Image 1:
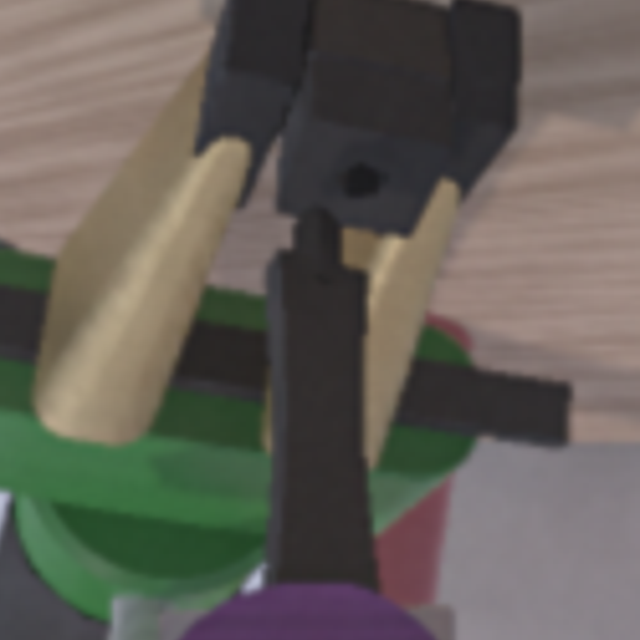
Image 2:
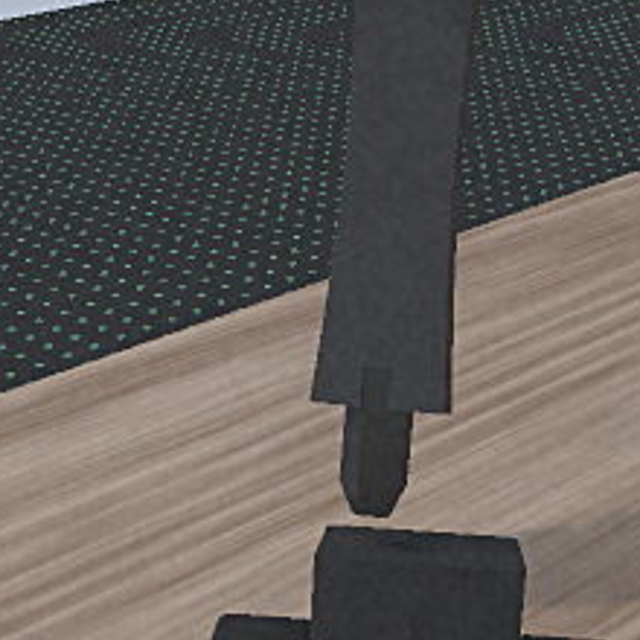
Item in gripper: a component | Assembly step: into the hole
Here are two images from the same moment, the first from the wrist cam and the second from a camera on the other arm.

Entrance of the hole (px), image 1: [362, 181]
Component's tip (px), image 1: [316, 214]
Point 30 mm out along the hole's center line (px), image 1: [358, 420]
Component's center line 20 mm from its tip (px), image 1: [318, 363]
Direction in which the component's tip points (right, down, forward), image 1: [-0.02, -0.75, 0.66]
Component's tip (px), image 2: [371, 515]
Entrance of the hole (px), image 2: [421, 546]
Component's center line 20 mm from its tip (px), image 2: [395, 247]
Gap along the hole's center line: 2.7 mm
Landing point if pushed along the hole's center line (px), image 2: [369, 550]
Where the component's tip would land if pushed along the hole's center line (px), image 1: [317, 195]
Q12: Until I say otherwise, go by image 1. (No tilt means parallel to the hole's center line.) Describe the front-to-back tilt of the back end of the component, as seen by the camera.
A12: Leaning toward the camera
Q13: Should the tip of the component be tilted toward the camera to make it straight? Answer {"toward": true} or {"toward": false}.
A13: {"toward": true}
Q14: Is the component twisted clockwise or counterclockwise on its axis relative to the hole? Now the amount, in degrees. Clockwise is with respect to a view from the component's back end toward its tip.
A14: Can't tell exactly from this view: somewhere between 40° clockwise and 4° clockwise. A closer look or another angle would help.
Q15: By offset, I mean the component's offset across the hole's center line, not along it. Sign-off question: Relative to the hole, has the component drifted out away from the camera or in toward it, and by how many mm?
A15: Out away from the camera, 2.4 mm
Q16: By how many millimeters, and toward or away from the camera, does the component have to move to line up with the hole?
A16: 2.4 mm toward the camera.
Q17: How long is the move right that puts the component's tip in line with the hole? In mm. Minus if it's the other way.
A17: 4.7
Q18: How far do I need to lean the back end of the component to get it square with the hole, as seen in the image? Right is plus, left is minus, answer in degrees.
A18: -2°
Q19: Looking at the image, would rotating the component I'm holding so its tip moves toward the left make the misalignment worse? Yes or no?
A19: Yes
